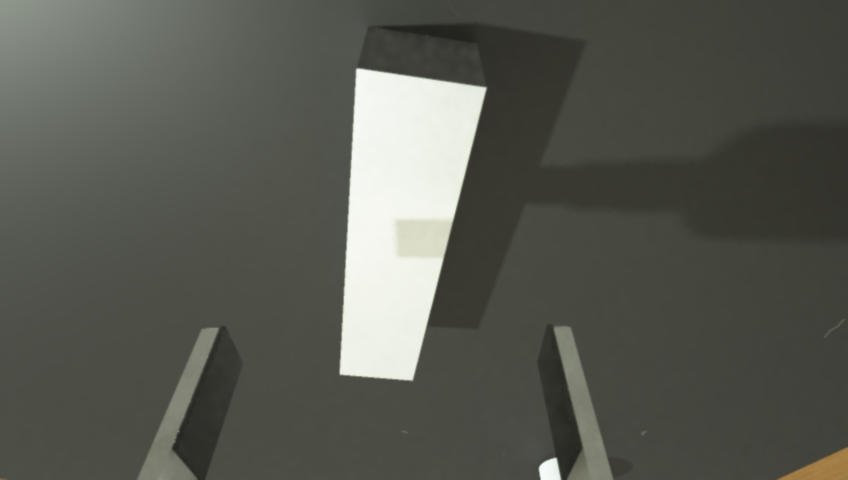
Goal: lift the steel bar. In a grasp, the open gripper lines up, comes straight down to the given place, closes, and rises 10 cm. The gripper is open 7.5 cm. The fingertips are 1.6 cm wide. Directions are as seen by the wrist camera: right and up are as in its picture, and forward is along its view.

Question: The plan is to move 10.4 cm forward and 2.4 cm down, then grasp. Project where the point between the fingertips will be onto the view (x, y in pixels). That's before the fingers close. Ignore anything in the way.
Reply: [405, 345]

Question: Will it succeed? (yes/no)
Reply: no

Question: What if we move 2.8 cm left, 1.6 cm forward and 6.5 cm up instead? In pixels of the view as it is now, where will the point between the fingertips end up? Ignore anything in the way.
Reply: [293, 97]

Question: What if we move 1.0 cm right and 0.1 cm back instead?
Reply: [429, 344]

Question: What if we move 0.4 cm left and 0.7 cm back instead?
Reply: [368, 350]

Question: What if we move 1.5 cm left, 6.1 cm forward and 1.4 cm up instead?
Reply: [359, 271]

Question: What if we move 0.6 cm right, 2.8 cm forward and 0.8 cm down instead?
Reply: [415, 351]

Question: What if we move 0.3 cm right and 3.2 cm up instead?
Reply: [398, 215]

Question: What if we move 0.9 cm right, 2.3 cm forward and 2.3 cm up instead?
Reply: [425, 247]
